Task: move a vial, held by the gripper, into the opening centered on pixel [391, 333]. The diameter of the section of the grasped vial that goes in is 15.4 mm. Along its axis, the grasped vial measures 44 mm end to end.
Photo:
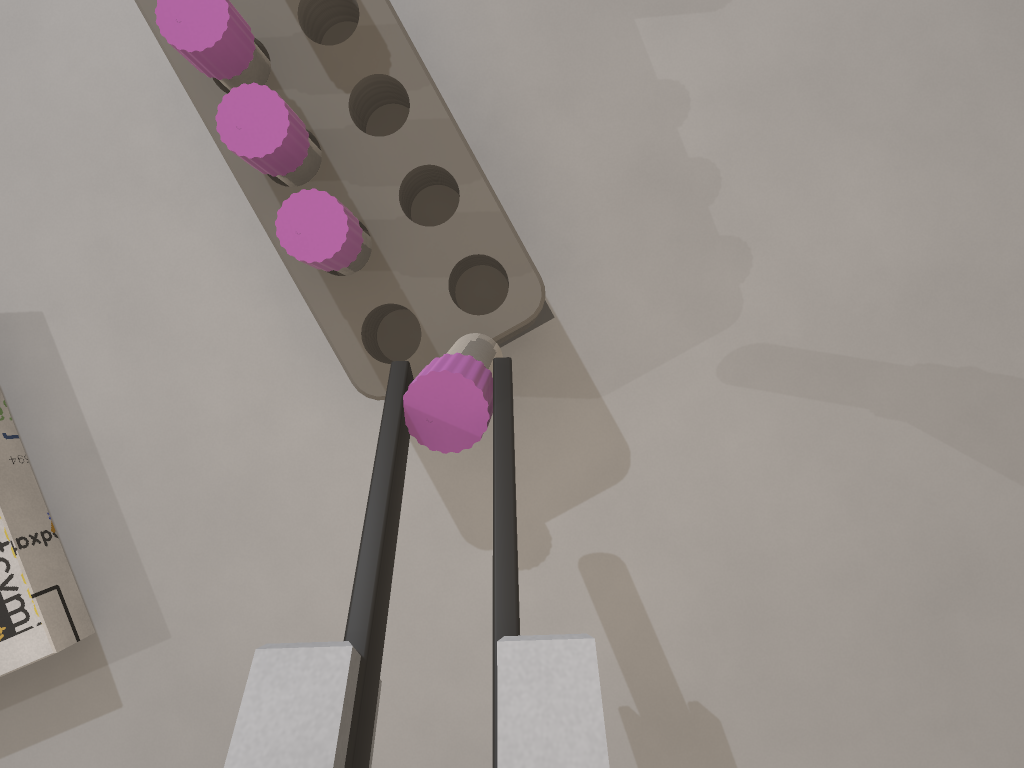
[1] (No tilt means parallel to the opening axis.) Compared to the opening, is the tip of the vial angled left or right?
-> Right.
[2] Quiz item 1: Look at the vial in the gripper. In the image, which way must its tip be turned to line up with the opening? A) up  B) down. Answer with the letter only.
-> B
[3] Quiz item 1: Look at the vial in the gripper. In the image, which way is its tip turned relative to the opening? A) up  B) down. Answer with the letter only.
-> A
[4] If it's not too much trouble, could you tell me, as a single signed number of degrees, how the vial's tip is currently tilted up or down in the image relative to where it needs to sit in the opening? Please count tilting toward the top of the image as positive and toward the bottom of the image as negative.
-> +16°
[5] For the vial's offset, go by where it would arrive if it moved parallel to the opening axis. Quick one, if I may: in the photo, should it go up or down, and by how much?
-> Up, 7.5 mm
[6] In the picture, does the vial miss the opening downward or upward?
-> It misses downward in the picture.
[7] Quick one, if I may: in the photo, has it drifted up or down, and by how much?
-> Down, 7.5 mm
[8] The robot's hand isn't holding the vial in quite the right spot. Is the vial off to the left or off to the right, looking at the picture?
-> It's off to the right.
